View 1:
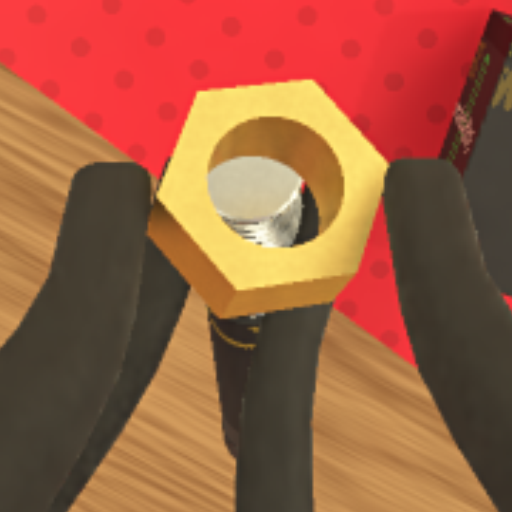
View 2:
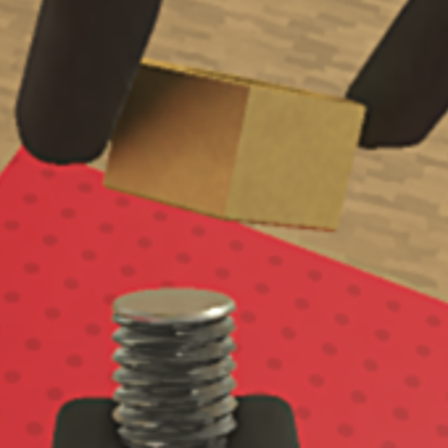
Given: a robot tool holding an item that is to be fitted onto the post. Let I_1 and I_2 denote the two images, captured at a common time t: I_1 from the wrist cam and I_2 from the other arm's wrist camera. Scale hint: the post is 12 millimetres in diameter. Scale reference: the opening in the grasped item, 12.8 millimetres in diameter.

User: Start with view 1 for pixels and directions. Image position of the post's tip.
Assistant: [248, 172]
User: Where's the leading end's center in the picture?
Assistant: [255, 217]
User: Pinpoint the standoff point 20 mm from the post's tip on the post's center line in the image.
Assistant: [245, 84]
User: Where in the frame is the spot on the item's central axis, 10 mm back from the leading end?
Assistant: [275, 181]
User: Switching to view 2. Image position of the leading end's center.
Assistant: [217, 201]
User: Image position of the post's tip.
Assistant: [173, 300]
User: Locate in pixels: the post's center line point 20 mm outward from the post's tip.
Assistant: [169, 82]
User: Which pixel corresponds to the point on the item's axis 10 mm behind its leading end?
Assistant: [241, 82]
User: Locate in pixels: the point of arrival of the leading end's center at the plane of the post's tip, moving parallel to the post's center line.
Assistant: [218, 322]
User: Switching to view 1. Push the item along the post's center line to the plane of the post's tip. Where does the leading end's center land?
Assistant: [257, 255]
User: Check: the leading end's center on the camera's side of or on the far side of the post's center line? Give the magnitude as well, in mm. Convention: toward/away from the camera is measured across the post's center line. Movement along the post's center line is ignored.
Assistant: Camera's side, 10 mm
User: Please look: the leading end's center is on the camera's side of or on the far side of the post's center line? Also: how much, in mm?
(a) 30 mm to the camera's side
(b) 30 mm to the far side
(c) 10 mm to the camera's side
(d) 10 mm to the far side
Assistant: c
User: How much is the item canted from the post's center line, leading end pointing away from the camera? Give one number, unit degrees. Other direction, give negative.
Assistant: 4.0
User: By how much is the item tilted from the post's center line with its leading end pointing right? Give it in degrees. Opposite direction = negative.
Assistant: -11.1
